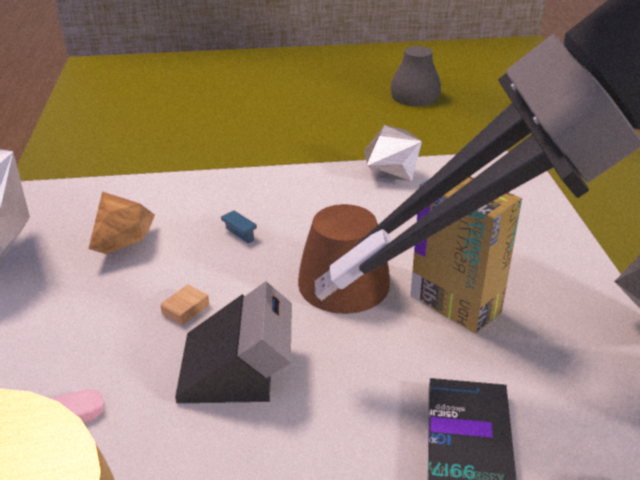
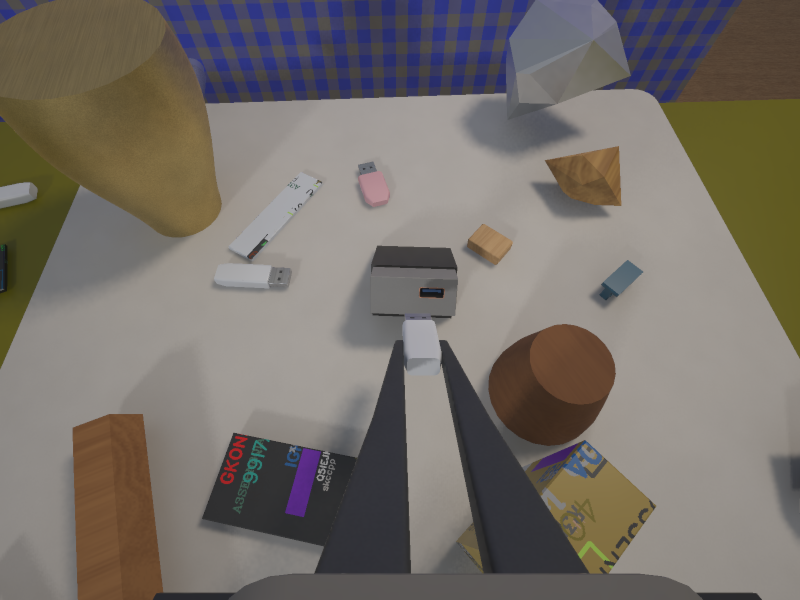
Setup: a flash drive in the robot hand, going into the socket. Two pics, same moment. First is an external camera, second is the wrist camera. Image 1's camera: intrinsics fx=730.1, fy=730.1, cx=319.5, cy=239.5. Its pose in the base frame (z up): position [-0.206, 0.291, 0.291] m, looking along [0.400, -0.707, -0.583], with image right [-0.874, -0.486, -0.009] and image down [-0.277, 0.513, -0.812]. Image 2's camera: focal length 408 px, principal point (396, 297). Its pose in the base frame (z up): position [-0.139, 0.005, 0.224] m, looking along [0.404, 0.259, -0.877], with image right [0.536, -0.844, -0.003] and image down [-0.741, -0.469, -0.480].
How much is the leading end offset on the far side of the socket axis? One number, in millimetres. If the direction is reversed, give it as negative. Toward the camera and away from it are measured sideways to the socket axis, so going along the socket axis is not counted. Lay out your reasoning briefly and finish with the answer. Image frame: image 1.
Image 1: leading end at (317, 290), socket at (275, 305)
Image 2: leading end at (417, 317), socket at (431, 292)
Let g be the gap along the axis, d the offset away from image 1's camera, and s the offset downward in image 1
s ≈ 6.1 mm
In image 1 it looks 21.8 mm out along the axis: 0.89 g + 0.46 d = 21.8
In image 2 it looks -8.1 mm across the axis (right is positive): 0.74 d - 0.67 s = -8.1
Solving: g = 27.3 mm, d = -5.4 mm
So: -5.4
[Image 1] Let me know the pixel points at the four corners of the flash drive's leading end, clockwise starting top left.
(314, 281), (320, 285), (321, 300), (315, 296)
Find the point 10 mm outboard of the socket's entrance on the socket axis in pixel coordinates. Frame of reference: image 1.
(289, 295)
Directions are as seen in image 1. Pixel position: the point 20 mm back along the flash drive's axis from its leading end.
(347, 269)
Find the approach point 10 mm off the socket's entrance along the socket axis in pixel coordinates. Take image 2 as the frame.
(432, 299)
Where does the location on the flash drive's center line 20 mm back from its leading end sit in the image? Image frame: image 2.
(419, 336)
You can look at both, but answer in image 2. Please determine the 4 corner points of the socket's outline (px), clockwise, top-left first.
(419, 287), (444, 288), (443, 297), (419, 297)
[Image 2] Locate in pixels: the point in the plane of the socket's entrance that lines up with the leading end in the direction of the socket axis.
(416, 296)
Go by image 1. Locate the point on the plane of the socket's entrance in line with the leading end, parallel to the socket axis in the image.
(278, 317)
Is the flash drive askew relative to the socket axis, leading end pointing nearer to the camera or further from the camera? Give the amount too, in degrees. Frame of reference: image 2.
1° further
